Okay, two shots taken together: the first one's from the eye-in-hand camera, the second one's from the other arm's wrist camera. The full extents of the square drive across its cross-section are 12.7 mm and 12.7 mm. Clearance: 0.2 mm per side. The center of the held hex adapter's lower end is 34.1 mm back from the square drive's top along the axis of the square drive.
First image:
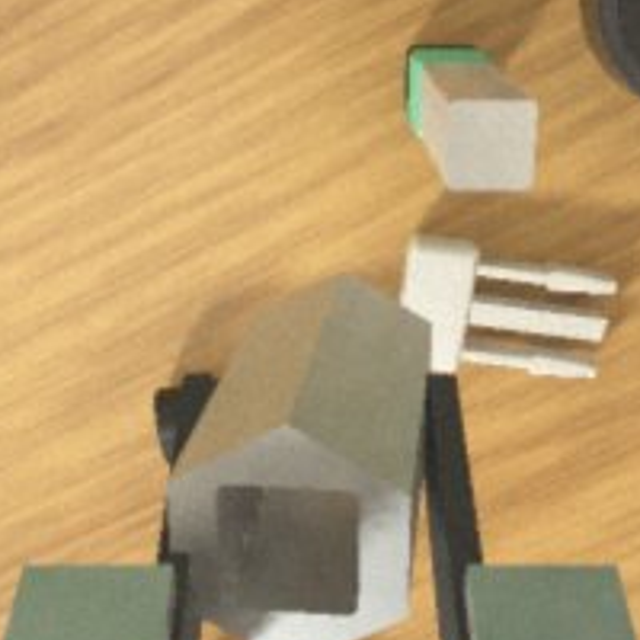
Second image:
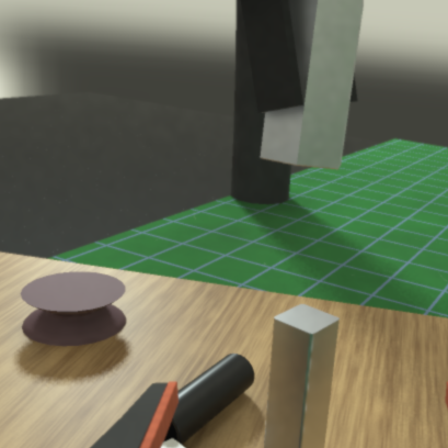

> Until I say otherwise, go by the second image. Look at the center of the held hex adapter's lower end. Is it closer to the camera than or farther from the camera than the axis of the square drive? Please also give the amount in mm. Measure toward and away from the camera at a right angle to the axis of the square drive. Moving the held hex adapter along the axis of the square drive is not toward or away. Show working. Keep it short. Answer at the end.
The second image: leading end at (301, 162), square drive at (307, 318)
The first image: leading end at (342, 367), square drive at (491, 145)
Let g be the gap along the axis, d the offset away from the second image's camera, and s the offset to the right in the second image
s ≈ -5.3 mm
In the second image it looks 43.9 mm out along the axis: 0.9 g + 0.43 d + 0.01 s = 43.9
In the first image it looks -30.7 mm across the axis (right is positive): -1.0 d + 0.08 s = -30.7
Solving: g = 34.4 mm, d = 30.3 mm
=> farther, 30.3 mm
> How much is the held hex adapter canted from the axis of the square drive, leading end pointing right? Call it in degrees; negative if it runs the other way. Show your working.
Leading end at (301, 162)
30 mm back along its center line: (315, 54)
If it were straight, that would be at (311, 53)
The difference has a component of 4.5 px right
At about 3.64 px/mm, that's 4.5 / 3.64 = 1.2 mm
Its rear end leans asin(1.2 / 30) = 2° that way, so its leading end points left
=> -2
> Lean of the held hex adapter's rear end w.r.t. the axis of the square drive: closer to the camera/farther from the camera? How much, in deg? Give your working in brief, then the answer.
If it were straight, the held hex adapter would be seen about 78° from end-on
It's seen about 85° from end-on
Its rear end leans 85 - 78 = 7° farther from the camera, so its leading end points closer to the camera
=> farther, 7°
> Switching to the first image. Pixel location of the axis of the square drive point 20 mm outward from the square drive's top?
(510, 171)
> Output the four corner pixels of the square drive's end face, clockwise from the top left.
(448, 100), (537, 100), (532, 189), (445, 189)
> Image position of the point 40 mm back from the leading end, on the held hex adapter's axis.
(297, 520)
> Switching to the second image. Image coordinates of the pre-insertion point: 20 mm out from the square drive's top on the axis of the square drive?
(314, 245)
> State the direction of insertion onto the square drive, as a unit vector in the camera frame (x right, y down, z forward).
[-0.09, 0.94, 0.32]
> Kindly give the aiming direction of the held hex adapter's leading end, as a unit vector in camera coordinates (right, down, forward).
[-0.14, 0.97, 0.20]
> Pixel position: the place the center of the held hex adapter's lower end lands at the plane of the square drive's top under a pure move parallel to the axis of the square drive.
(292, 272)
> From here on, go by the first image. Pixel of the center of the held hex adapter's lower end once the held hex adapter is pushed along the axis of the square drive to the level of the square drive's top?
(338, 291)
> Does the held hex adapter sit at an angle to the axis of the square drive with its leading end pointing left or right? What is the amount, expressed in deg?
right, 7°
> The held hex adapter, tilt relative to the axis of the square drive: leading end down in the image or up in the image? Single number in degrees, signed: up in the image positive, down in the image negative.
+2
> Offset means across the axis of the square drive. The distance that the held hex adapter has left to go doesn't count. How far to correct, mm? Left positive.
-21.8 mm
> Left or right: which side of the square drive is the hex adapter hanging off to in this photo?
left
